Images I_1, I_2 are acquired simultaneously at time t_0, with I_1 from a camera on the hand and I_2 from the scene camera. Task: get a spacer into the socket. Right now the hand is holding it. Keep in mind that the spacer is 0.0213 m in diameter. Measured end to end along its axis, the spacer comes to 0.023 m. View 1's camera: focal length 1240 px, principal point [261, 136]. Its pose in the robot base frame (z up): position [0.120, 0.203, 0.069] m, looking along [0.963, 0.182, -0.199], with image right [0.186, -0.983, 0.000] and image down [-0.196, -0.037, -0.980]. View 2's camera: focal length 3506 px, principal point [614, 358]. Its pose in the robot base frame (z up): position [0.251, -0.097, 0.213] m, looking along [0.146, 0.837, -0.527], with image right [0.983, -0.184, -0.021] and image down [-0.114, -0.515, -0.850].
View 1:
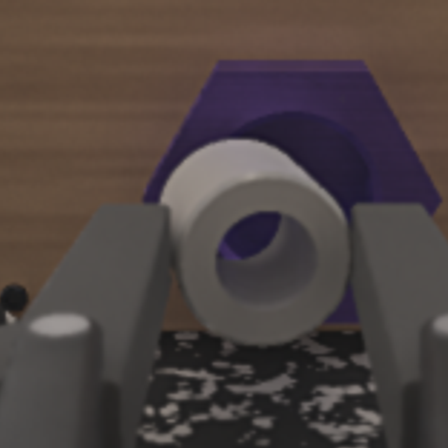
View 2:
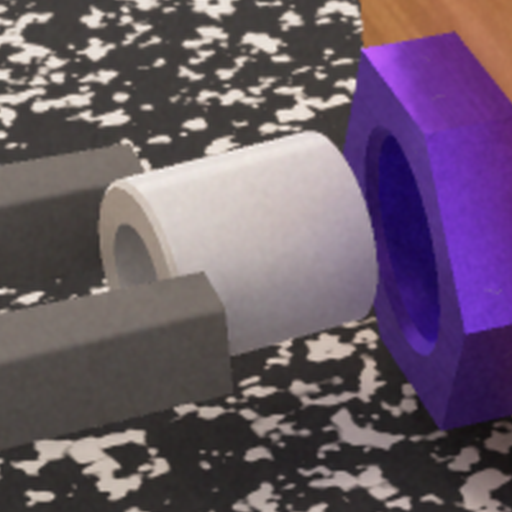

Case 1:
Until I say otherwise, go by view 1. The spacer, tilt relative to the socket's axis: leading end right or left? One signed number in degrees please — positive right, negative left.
-9.8
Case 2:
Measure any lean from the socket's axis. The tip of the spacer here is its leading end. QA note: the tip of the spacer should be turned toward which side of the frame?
Right
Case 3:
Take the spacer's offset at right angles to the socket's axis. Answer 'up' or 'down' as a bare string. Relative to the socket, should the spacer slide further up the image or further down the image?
up
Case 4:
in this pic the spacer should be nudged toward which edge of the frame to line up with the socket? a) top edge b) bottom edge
a
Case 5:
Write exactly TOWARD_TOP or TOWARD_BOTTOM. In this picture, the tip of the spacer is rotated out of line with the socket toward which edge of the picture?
TOWARD_BOTTOM
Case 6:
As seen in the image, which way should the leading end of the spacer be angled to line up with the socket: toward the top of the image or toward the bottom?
top
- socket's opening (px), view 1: [292, 200]
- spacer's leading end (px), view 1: [236, 216]
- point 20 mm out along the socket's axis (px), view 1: [296, 240]
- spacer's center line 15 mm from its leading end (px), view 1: [255, 244]
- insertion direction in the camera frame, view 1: [0.00, -0.20, 0.98]
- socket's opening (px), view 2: [401, 240]
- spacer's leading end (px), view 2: [331, 226]
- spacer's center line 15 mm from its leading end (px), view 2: [206, 260]
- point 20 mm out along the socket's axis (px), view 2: [222, 278]
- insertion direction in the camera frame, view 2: [0.93, -0.21, 0.30]
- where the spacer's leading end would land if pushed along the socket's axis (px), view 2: [380, 216]
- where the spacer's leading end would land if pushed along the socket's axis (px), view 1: [237, 206]
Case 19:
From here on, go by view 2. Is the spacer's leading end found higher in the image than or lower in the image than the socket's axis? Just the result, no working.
higher
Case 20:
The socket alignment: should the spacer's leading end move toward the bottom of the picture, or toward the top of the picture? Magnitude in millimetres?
3.1 mm down
